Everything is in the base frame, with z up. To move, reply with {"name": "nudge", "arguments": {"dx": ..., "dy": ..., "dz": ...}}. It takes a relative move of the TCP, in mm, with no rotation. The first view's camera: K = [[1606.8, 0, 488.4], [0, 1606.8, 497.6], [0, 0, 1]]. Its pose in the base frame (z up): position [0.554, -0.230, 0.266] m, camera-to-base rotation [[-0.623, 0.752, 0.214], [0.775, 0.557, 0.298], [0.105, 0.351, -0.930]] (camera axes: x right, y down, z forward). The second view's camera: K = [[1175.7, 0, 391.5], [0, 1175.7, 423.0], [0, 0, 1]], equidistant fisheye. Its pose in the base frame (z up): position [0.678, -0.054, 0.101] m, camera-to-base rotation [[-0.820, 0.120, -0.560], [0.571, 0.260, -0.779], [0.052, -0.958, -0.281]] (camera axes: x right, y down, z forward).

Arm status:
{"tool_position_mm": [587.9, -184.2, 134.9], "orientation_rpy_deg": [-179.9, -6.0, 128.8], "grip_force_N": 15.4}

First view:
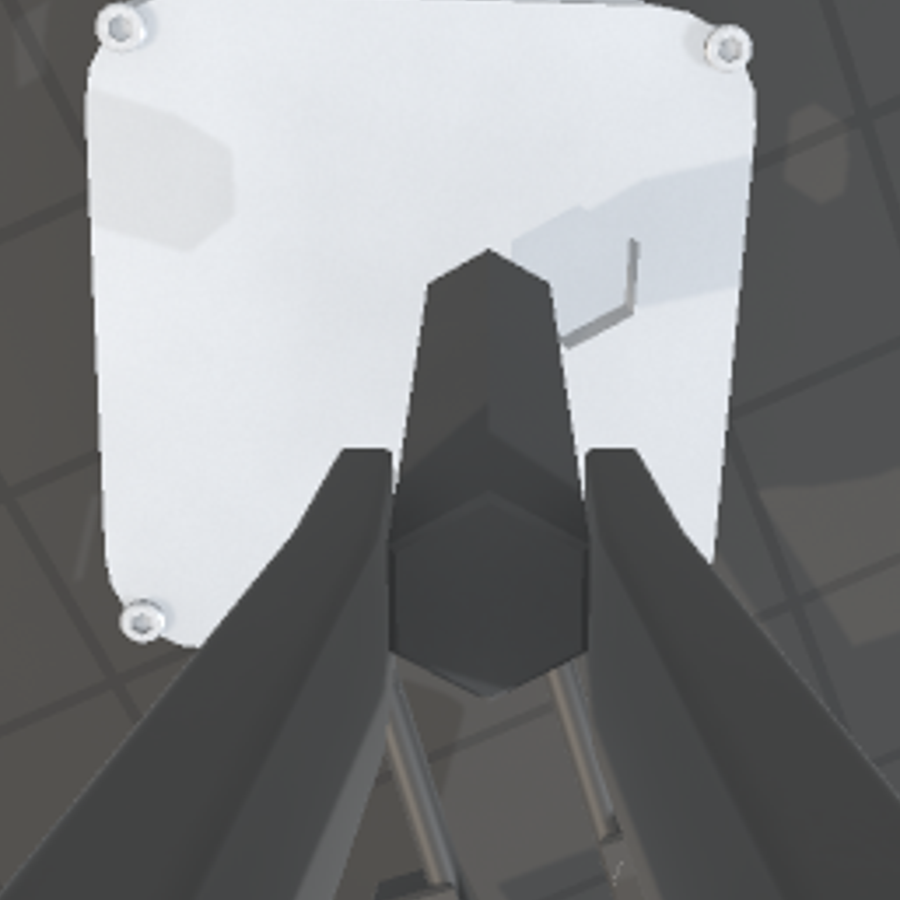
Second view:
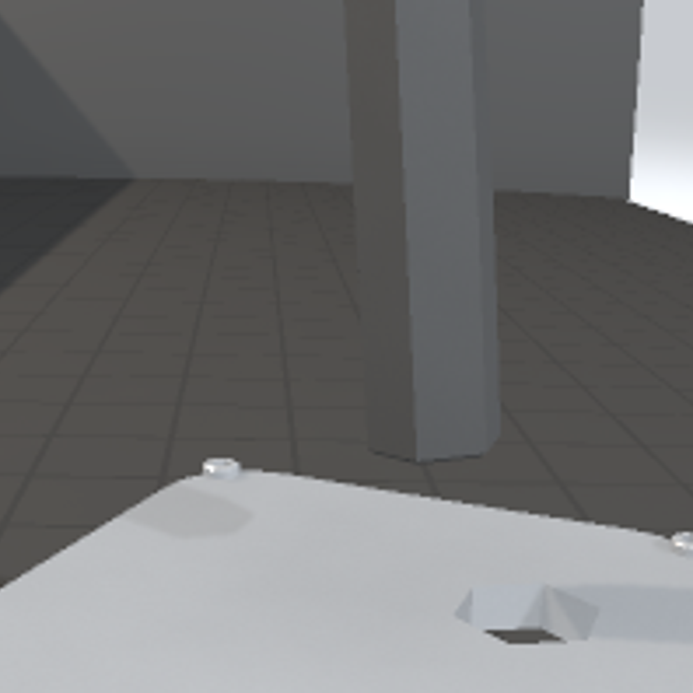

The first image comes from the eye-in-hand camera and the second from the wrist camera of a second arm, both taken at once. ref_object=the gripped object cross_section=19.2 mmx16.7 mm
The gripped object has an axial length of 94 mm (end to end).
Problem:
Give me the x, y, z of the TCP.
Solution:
[587.9, -184.2, 134.9]
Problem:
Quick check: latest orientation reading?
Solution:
[-179.9, -6.0, 128.8]
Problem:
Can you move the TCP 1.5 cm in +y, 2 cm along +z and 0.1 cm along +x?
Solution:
{"name": "nudge", "arguments": {"dx": 1.0, "dy": 15.0, "dz": 20.0}}
